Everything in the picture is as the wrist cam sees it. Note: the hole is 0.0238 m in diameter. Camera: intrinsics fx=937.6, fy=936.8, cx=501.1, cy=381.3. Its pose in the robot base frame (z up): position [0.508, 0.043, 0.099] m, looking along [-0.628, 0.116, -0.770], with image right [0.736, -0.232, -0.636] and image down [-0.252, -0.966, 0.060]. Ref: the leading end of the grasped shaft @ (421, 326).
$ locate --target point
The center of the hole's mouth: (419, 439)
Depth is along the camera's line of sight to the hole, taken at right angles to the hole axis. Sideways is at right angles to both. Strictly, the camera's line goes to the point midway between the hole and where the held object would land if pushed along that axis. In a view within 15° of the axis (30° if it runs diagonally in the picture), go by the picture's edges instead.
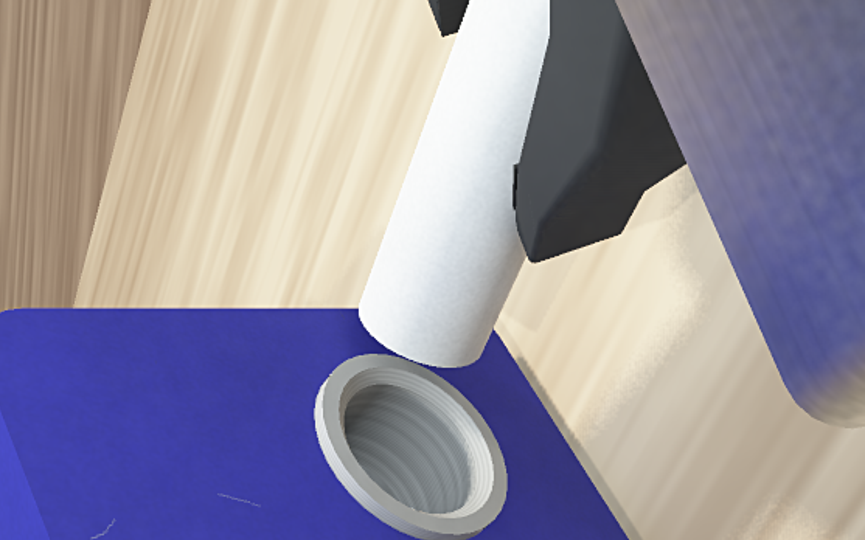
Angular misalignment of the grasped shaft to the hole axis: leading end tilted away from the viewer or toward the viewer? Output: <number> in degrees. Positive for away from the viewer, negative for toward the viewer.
-1
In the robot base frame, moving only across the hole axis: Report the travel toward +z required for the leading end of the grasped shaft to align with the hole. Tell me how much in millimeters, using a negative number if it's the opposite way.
+10.9
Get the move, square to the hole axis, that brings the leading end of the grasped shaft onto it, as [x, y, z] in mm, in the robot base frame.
[7.4, -17.8, 10.9]
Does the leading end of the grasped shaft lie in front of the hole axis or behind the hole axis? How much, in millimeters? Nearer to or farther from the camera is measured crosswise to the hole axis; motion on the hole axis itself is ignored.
18.8 mm behind
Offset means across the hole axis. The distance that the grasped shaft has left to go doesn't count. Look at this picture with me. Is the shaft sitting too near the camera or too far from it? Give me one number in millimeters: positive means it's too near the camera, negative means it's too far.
-18.8 mm
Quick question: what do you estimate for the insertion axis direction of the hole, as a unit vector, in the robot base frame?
[-0.92, -0.38, 0.00]
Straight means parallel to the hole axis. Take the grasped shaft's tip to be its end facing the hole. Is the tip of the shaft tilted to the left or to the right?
The tip is tilted to the right.
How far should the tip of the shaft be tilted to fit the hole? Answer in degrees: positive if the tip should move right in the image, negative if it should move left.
-16°
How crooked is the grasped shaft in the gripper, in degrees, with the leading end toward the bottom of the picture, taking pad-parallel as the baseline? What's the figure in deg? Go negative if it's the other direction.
+28
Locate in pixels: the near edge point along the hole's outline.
(386, 480)
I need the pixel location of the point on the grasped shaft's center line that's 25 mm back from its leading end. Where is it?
(476, 194)
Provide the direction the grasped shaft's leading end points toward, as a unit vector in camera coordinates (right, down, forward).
[-0.37, 0.77, 0.52]
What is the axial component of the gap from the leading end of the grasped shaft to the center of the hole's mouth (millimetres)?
3.1
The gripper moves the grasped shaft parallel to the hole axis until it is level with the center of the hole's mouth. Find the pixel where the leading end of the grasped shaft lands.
(411, 338)
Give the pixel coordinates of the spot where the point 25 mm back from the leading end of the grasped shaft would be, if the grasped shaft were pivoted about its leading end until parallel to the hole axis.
(512, 221)
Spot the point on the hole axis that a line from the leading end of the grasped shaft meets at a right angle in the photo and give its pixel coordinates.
(430, 427)
